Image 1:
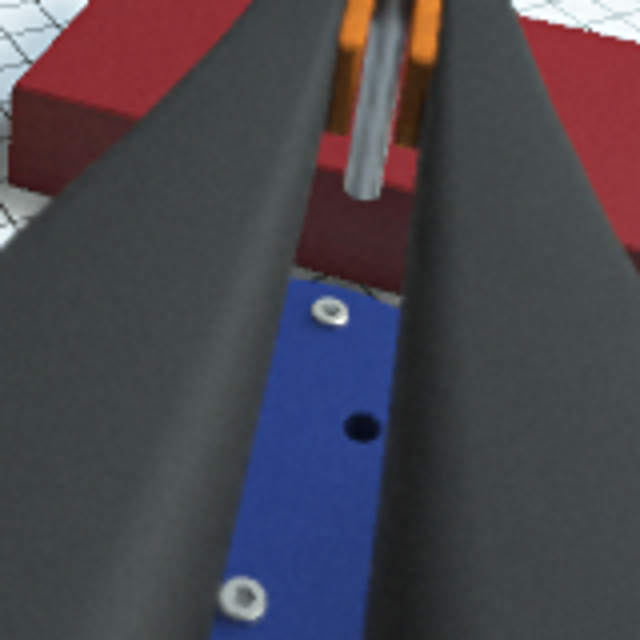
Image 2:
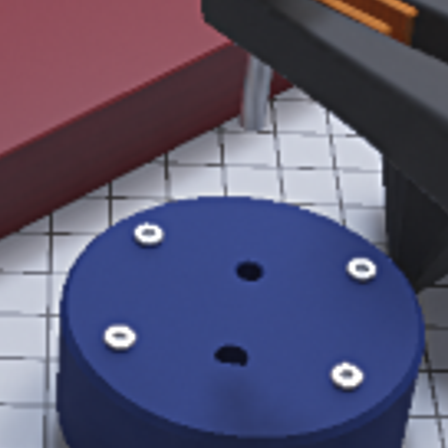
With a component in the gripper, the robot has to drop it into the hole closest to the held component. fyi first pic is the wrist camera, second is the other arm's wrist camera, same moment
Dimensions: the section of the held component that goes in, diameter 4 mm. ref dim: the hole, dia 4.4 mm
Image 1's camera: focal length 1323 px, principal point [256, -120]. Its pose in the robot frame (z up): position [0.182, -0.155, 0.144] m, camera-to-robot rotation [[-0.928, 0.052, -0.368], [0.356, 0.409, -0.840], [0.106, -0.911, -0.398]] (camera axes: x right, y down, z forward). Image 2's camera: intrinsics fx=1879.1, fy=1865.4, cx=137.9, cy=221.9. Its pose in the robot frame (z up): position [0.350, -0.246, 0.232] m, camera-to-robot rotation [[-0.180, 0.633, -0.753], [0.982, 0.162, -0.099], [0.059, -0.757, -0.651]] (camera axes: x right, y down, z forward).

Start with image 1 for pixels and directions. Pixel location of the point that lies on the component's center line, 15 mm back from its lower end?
[381, 72]

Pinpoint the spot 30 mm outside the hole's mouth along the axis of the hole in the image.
[398, 223]

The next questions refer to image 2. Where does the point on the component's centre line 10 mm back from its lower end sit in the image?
[258, 72]

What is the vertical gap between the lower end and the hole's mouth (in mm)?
33.6

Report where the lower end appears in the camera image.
[251, 124]

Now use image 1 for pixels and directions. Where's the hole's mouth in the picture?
[361, 426]

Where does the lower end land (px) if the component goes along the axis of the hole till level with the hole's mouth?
[323, 417]

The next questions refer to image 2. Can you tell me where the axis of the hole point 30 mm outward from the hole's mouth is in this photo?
[268, 130]

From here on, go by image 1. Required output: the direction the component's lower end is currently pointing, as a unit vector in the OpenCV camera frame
[-0.11, 0.91, 0.40]

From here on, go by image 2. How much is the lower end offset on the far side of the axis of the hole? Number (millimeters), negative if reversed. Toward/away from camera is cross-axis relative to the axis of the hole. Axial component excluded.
-3.8

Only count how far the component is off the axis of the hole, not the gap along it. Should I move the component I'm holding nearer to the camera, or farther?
I should move it farther.

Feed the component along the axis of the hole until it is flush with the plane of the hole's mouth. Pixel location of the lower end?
[231, 283]

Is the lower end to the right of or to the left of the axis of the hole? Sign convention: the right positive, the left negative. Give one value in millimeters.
-2.6

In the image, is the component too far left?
Yes

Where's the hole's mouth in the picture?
[249, 270]

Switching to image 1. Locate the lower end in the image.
[361, 188]
